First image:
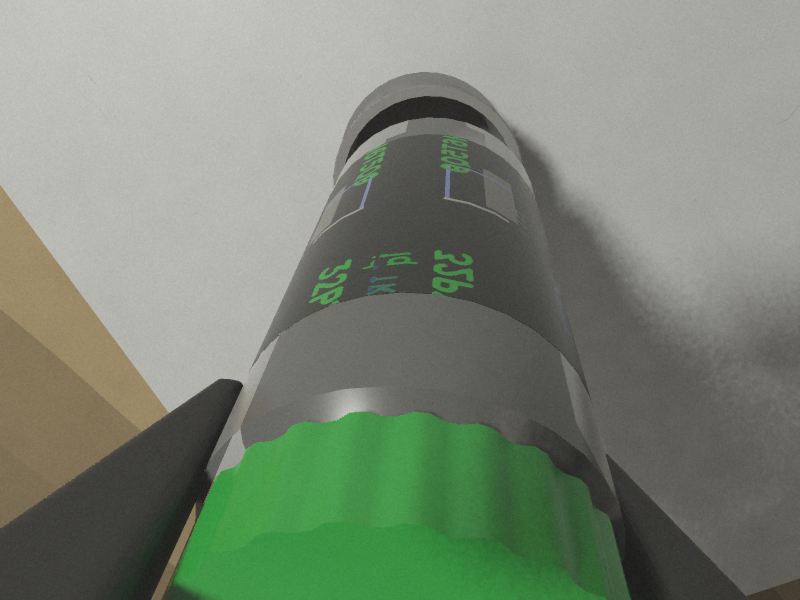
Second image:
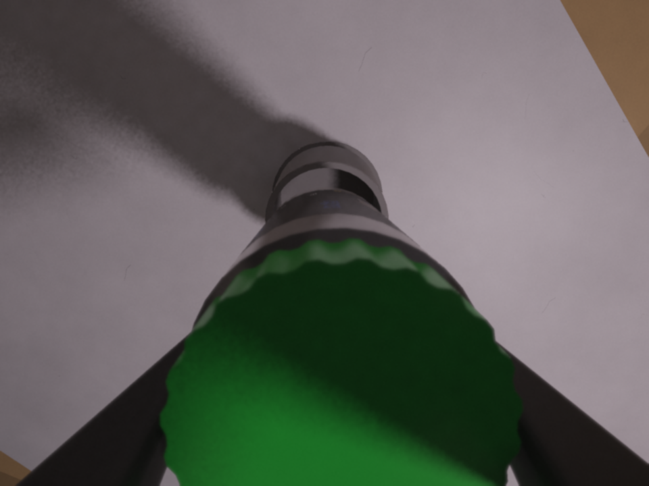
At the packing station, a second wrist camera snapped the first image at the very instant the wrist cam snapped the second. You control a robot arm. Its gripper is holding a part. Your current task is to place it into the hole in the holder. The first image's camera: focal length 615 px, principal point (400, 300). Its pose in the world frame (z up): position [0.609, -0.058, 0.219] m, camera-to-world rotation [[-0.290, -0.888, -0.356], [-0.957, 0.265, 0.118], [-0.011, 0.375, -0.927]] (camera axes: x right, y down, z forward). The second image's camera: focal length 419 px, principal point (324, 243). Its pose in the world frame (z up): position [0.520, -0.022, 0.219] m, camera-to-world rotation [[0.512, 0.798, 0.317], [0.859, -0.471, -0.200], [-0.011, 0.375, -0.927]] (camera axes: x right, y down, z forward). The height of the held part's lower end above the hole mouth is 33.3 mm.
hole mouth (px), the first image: (428, 186)
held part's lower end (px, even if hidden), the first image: (432, 216)
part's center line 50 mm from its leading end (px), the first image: (422, 338)
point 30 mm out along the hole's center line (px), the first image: (432, 211)
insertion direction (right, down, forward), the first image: [0.01, -0.38, 0.93]
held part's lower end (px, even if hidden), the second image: (326, 251)
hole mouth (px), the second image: (326, 222)
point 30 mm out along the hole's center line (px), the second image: (326, 249)
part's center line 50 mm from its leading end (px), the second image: (330, 294)
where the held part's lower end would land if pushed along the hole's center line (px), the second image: (326, 222)
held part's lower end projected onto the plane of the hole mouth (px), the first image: (428, 187)
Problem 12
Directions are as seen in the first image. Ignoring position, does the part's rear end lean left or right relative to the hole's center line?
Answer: left
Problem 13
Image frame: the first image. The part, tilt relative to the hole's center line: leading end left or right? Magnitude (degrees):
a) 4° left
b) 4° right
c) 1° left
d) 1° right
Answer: b
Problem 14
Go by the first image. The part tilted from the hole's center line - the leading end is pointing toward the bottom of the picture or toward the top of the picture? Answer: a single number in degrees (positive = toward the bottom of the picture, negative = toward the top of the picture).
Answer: -10
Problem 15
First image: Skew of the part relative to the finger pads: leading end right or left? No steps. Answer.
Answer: right
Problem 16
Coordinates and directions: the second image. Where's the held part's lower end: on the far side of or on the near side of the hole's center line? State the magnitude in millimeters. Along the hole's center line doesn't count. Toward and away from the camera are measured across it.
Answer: 0 mm
